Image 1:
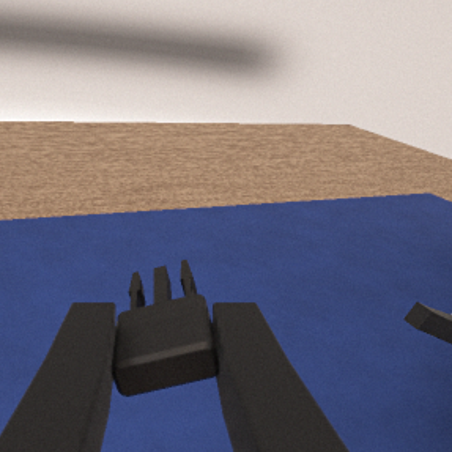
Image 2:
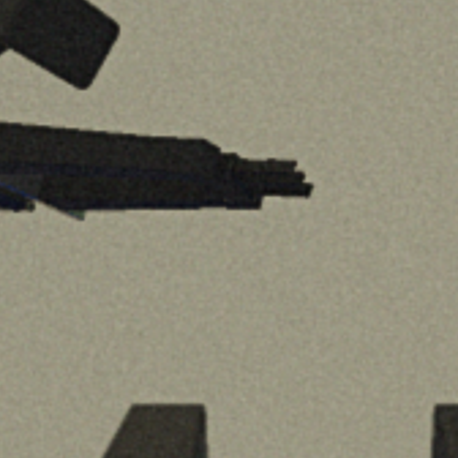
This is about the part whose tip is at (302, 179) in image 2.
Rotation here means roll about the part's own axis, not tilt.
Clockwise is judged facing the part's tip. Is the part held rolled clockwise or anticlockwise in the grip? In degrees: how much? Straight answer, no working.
Clockwise, 15°

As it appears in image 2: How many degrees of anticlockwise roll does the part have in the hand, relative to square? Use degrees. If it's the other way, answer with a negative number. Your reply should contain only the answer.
-15

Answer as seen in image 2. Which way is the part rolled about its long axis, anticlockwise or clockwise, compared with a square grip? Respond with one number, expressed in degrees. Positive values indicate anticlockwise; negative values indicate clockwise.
-15
